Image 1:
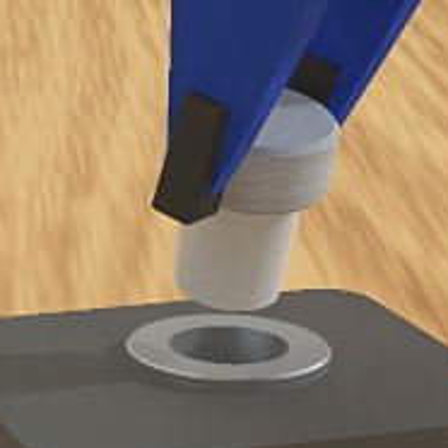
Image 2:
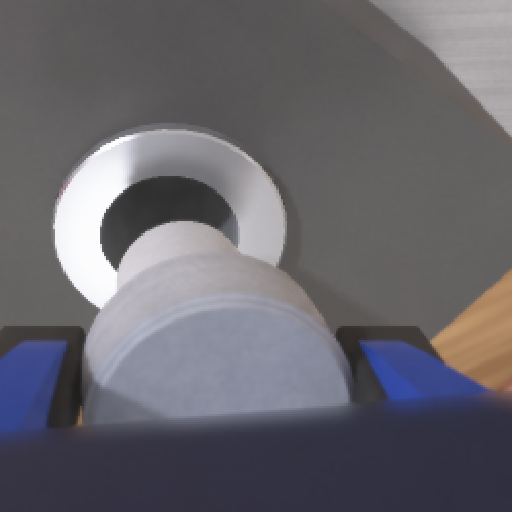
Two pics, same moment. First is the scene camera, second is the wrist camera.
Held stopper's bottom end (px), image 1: (226, 284)
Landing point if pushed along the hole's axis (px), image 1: (223, 346)
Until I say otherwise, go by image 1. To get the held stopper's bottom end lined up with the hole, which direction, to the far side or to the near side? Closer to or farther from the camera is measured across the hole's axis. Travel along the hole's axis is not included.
Far side
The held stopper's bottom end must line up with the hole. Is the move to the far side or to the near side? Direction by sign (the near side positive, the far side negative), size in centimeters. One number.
-0.1
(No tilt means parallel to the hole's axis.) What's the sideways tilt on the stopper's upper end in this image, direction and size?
Right, 6°
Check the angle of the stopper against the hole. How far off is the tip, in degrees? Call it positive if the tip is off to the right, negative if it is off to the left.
-6°
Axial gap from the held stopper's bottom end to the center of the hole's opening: 1.0 cm
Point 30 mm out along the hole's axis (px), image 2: (170, 399)
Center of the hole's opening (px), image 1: (228, 344)
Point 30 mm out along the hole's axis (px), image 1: (238, 158)
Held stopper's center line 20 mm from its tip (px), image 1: (246, 168)
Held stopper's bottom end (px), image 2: (181, 282)
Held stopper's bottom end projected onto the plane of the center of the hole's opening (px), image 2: (179, 237)
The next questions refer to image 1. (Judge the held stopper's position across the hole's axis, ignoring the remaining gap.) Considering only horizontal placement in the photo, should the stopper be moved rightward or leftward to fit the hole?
It should be moved rightward.
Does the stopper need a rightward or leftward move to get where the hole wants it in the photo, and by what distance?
Rightward, 1 mm
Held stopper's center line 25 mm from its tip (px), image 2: (216, 400)
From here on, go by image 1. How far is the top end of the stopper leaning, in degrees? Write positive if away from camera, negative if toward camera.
-11°
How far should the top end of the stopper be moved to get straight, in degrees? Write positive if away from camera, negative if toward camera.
+11°
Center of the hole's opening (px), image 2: (169, 236)
